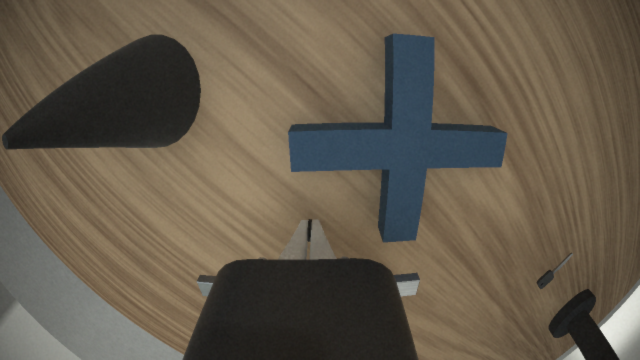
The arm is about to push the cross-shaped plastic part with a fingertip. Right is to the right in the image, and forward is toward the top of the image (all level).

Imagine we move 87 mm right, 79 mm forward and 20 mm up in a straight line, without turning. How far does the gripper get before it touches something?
About 52 mm
